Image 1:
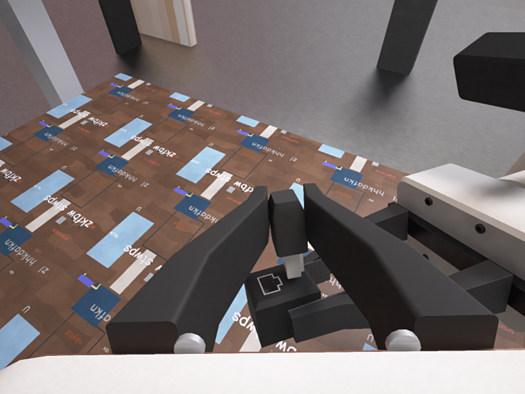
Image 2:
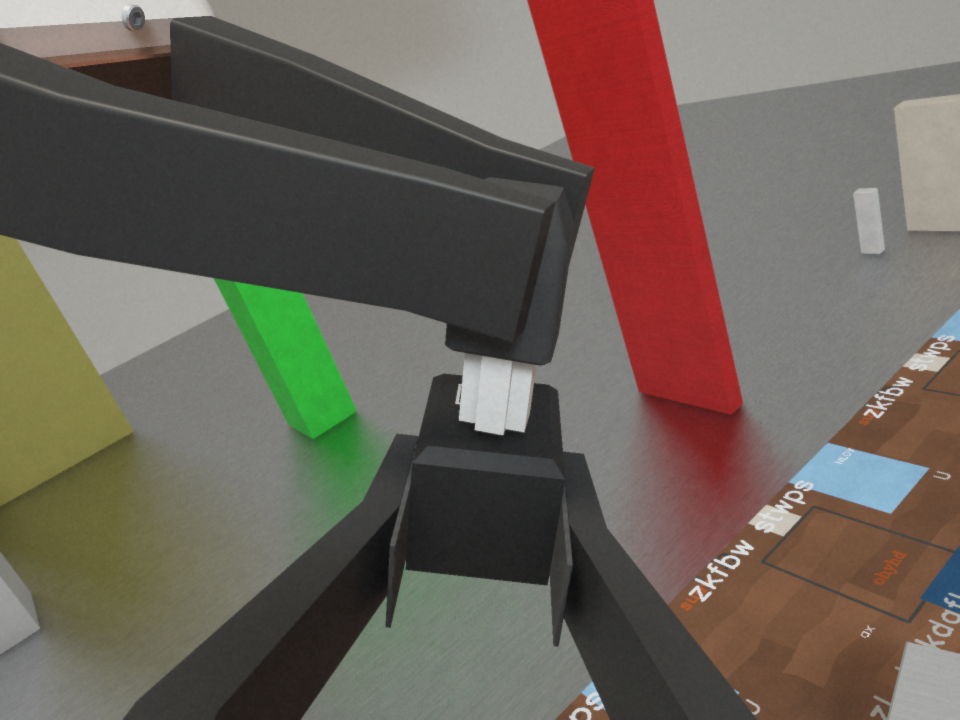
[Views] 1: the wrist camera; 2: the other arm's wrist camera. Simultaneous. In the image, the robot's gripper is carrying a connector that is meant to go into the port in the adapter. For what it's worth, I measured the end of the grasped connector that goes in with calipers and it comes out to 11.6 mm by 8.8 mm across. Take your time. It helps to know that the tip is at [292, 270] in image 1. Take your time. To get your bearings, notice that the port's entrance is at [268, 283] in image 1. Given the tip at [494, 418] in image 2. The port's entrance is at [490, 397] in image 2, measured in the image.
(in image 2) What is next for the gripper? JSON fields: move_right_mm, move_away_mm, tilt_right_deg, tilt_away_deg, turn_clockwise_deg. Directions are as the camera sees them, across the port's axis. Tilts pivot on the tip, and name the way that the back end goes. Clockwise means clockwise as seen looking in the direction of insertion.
{"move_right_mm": -1.2, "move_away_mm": 13.0, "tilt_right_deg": 0, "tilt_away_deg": 0, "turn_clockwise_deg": -8}
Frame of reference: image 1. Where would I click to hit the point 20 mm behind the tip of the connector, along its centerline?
[288, 236]
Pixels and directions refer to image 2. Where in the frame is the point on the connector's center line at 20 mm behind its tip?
[506, 314]
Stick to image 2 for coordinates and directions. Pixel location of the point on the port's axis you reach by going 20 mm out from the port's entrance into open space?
[501, 302]
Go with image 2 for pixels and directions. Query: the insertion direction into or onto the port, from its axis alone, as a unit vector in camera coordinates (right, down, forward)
[-0.09, 0.90, 0.43]
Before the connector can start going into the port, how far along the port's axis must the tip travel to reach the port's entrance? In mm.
3 mm
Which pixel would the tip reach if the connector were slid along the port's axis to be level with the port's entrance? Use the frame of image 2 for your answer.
[493, 432]
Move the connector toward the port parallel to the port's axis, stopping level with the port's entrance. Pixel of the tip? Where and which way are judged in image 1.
[292, 275]
